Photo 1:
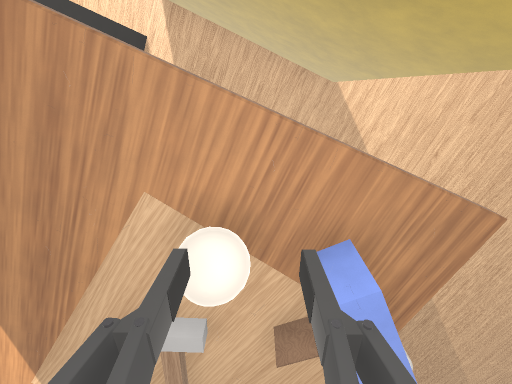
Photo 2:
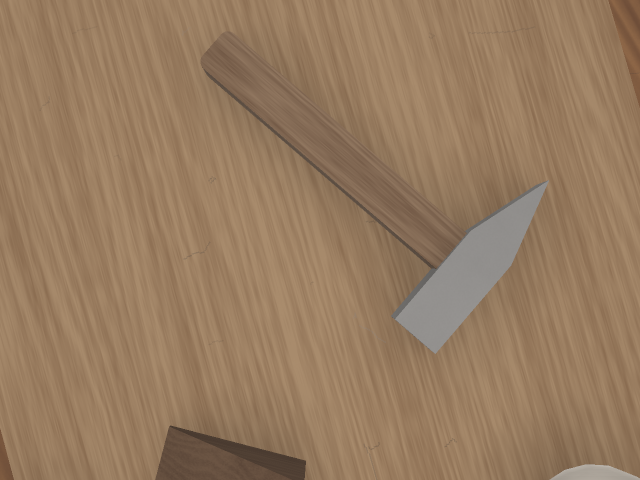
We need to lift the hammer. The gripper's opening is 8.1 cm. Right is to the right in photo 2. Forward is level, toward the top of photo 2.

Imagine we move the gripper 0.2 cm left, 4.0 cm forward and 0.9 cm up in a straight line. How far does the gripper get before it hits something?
All the way
